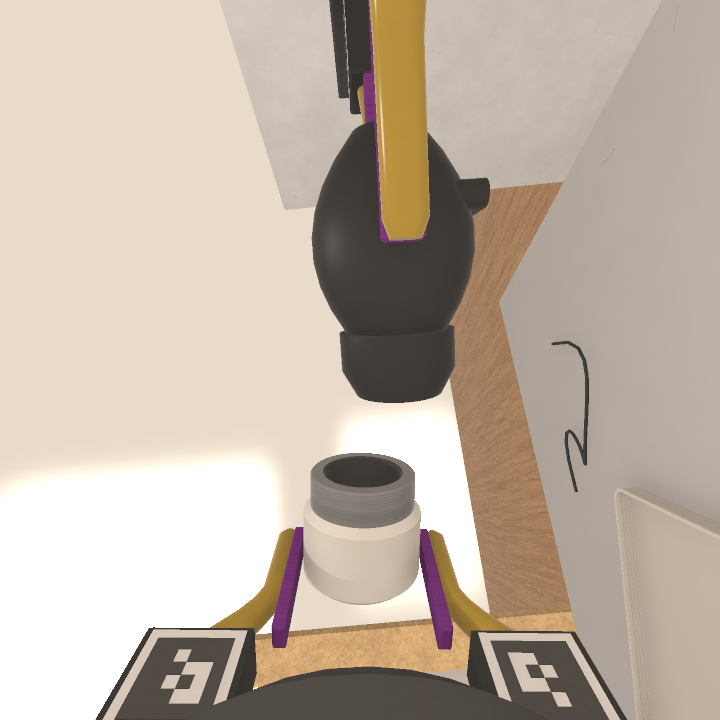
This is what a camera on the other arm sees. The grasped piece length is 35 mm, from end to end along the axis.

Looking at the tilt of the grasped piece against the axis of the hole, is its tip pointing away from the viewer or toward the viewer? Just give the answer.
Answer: Away

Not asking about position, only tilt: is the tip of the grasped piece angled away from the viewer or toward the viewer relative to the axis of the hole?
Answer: Away

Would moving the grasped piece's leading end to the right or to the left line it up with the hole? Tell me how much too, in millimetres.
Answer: 6 mm left

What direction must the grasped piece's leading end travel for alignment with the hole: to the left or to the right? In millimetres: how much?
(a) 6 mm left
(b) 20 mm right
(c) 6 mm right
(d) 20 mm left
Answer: a

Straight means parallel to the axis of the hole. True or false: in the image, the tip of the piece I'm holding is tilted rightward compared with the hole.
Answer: True

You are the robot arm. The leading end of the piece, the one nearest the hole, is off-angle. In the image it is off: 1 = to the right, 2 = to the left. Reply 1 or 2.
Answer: 1

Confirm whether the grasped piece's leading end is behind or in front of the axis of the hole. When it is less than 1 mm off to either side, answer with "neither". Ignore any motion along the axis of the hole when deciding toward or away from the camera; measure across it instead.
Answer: In front

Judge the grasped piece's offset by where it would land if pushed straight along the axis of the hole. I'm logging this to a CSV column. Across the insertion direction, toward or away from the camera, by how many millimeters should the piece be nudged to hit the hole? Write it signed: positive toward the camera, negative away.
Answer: -27

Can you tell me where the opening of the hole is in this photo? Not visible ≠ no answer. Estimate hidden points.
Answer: (362, 470)

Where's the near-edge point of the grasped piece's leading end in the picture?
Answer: (401, 402)

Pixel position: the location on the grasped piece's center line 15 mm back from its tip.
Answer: (394, 288)

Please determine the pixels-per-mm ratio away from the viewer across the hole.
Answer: 1.8

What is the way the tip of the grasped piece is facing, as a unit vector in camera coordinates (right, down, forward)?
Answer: [0.06, 0.98, 0.19]

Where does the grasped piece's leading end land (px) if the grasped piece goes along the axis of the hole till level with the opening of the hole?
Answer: (394, 539)
